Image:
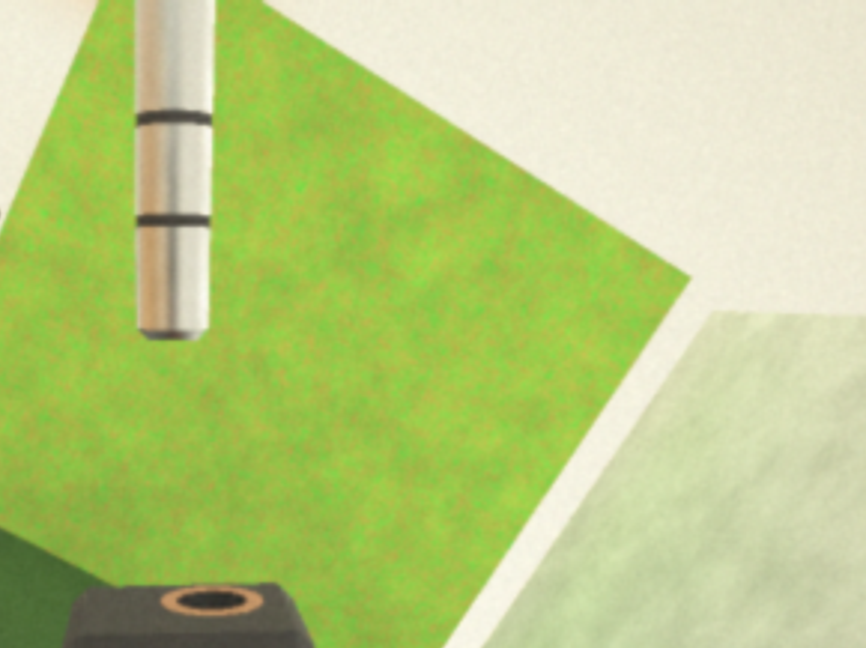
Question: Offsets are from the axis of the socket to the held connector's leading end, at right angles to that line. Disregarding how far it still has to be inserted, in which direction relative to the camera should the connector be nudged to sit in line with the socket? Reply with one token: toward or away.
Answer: toward
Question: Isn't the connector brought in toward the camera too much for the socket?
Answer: No
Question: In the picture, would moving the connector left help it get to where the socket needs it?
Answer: No
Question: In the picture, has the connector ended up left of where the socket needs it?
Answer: Yes
